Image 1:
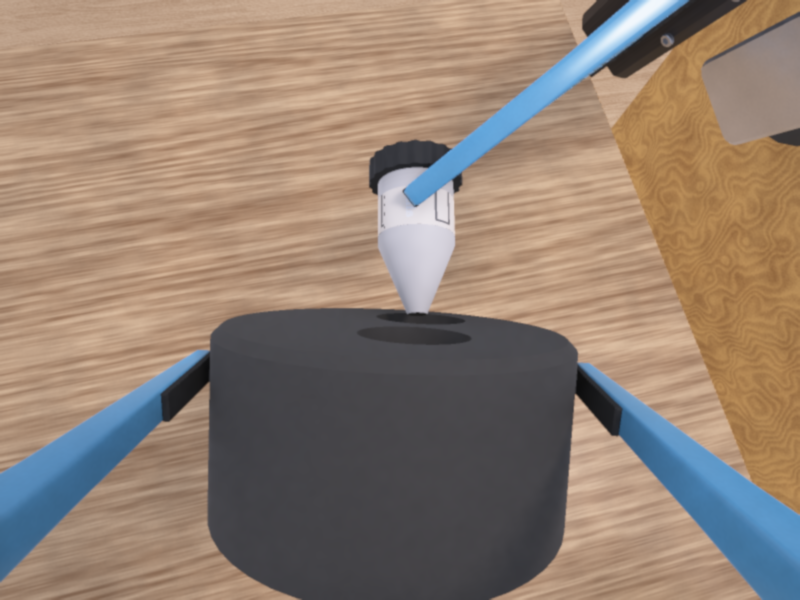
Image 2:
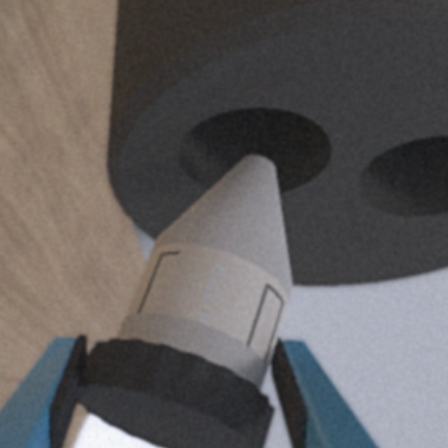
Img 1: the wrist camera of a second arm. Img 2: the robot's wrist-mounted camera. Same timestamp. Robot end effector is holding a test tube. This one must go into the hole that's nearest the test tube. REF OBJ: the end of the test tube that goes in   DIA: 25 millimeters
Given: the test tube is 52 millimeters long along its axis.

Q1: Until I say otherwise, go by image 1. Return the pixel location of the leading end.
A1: (417, 314)
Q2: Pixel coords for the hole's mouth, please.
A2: (420, 318)
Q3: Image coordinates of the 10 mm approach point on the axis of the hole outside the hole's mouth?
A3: (422, 286)
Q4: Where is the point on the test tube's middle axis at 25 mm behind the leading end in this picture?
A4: (416, 239)
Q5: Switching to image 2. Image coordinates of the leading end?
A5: (258, 165)
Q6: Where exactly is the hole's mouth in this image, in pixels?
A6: (254, 155)
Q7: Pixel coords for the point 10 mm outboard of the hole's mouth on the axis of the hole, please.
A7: (256, 202)
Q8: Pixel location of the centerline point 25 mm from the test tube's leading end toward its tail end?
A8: (217, 282)
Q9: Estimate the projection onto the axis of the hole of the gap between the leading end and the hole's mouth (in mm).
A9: 1
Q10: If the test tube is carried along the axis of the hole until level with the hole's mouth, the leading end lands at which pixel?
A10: (258, 159)
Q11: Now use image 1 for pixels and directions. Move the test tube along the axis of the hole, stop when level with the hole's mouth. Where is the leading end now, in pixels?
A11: (417, 318)
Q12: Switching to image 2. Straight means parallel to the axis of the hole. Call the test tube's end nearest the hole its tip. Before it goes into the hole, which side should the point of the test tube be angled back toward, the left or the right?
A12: It should be angled back toward the left.
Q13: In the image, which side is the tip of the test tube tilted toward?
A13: Right
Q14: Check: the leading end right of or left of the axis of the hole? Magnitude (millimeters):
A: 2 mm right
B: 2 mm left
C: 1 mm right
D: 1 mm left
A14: C
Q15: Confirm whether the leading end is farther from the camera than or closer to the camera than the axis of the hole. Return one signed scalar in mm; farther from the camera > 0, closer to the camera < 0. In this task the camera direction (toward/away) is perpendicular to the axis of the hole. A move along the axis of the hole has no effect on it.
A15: 1
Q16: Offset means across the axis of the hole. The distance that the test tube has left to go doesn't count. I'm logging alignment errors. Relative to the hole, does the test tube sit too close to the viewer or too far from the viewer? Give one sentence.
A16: It sits too far from the viewer.
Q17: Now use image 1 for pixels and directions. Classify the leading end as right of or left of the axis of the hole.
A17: Left
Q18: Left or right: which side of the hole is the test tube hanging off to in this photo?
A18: left
